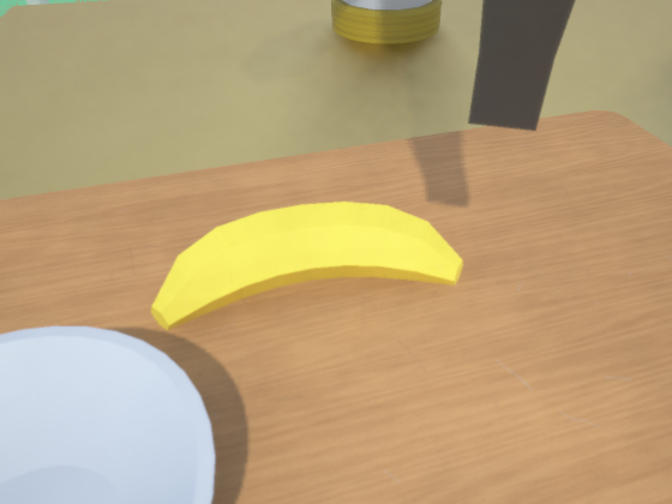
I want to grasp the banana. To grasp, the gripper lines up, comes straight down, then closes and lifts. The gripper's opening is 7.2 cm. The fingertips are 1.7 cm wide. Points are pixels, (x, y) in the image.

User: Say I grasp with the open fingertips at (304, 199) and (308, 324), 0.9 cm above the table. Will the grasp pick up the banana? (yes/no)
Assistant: yes
